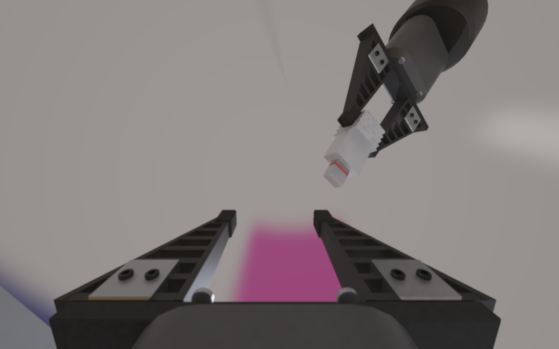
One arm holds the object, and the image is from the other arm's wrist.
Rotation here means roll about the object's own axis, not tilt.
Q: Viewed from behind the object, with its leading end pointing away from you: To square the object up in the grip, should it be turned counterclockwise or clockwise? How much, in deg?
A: 6.6° counterclockwise
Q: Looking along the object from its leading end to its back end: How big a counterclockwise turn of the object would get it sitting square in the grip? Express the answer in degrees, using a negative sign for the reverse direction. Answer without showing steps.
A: -6.6
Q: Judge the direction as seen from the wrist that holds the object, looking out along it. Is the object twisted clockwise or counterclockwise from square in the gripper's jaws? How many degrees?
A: 6.6° clockwise
